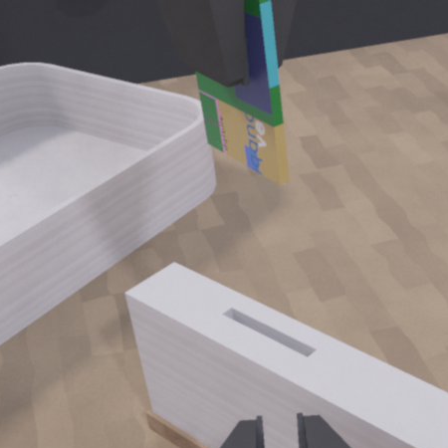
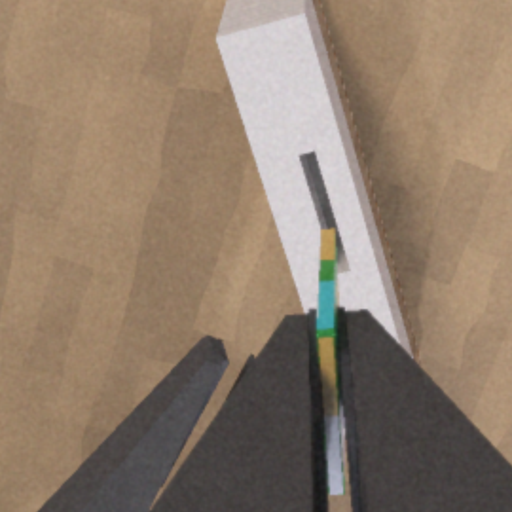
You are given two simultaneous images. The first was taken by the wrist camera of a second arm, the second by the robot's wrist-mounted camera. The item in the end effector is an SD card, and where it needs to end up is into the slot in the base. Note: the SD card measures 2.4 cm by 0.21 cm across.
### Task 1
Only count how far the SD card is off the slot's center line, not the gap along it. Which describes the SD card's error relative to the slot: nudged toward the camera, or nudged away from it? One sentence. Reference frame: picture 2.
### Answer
It's nudged toward the camera.
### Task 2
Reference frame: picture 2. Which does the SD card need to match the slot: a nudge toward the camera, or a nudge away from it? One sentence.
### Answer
It needs a nudge away from the camera.
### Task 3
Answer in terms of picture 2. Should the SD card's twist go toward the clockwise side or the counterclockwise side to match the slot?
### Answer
counterclockwise
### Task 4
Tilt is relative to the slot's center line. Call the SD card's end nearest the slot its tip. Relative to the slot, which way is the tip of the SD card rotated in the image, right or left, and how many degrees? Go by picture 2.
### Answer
Right, 2 degrees
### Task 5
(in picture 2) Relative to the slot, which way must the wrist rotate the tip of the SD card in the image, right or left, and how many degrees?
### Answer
Left, 2 degrees
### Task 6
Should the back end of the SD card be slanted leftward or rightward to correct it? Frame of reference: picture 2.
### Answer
It should be slanted rightward.
